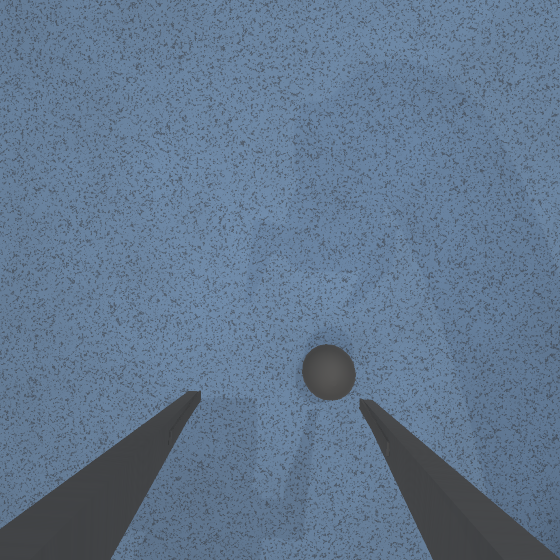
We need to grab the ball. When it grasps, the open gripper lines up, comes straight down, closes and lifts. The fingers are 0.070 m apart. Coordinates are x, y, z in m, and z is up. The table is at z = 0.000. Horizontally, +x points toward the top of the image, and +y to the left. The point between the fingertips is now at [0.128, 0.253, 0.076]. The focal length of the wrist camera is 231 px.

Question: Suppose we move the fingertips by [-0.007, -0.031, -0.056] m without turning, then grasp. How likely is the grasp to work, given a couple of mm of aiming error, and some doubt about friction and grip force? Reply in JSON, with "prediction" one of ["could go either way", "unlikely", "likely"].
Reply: {"prediction": "likely"}
